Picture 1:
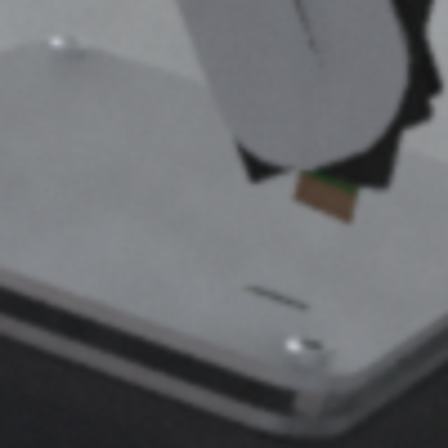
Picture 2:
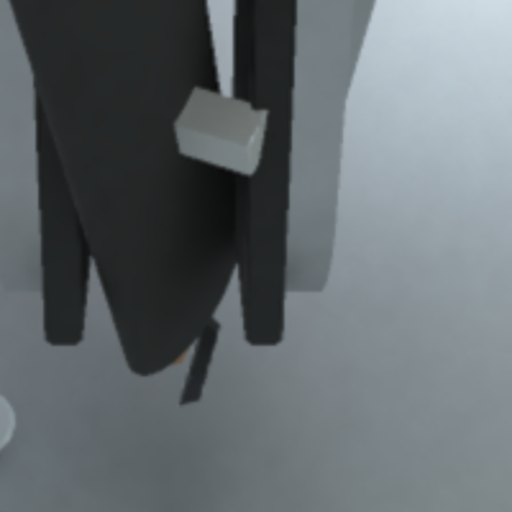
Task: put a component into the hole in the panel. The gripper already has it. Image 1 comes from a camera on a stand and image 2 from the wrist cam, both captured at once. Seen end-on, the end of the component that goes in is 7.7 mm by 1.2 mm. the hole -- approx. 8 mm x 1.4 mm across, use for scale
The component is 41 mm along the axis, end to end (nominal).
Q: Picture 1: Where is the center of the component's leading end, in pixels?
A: [324, 211]
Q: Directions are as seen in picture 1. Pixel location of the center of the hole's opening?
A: [278, 297]
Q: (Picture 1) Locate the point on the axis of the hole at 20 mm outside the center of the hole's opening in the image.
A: [325, 123]
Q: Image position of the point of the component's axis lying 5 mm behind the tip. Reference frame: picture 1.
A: [334, 168]
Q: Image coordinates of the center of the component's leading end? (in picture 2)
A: [192, 323]
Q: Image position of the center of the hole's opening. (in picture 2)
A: [201, 359]
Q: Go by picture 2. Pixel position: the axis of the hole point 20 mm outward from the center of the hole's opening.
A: [202, 223]
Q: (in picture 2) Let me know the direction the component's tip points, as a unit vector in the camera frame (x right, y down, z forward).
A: [0.13, 0.56, 0.82]
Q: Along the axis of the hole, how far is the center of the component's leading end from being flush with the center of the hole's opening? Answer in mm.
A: 11 mm
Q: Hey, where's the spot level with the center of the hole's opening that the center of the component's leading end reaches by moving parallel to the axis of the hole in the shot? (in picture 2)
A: [193, 389]
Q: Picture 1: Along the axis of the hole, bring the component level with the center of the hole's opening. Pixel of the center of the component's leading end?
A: [299, 305]
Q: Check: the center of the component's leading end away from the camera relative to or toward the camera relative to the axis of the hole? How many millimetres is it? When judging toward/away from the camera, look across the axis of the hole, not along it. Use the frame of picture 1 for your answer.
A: 1 mm toward
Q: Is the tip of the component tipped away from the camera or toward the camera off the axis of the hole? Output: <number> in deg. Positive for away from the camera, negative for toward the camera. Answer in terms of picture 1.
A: 6
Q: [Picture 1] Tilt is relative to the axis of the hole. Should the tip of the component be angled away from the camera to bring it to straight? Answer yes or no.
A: no
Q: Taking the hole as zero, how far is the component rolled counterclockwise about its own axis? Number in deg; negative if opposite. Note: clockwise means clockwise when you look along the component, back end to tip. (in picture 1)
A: -10
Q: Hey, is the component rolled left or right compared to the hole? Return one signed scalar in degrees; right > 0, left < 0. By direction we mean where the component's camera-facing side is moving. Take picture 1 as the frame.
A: -10
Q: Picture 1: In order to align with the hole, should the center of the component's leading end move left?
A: Yes
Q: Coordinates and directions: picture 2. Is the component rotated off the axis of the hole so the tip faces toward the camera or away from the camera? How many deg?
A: 2° toward
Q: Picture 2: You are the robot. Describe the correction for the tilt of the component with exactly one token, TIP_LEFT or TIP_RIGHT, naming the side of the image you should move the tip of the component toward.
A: TIP_LEFT
